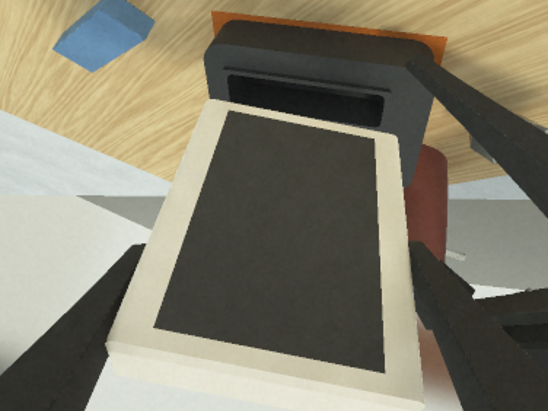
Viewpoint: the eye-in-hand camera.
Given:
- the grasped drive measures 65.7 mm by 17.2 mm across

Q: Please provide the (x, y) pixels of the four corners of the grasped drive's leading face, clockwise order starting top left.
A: (210, 98), (394, 134), (382, 162), (209, 128)

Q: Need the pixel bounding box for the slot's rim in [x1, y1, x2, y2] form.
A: [226, 73, 385, 128]

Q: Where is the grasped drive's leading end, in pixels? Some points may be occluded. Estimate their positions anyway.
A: (298, 131)

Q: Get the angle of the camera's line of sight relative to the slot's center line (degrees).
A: 42°

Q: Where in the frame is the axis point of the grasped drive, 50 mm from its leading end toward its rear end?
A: (278, 270)

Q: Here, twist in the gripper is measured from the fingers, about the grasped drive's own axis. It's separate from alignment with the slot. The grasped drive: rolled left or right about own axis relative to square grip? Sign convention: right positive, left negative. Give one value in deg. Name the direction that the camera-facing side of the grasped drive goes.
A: 9

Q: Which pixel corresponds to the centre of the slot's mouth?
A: (303, 100)

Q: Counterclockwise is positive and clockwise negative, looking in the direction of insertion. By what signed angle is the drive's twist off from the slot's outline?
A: -9°

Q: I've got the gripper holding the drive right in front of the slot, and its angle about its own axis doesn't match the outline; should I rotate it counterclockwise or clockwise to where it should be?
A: Rotate it 9° counterclockwise.

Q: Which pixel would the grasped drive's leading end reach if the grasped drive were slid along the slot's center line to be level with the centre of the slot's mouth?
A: (314, 78)

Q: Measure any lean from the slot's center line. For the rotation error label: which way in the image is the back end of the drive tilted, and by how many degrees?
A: Right, 6°

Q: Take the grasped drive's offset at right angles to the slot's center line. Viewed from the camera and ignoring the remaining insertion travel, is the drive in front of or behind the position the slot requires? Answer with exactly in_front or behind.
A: in_front

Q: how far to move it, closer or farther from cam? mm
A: farther, 13.3 mm

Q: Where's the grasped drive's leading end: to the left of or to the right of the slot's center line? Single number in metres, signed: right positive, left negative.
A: 0.0019

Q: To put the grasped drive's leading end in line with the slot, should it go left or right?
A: Left
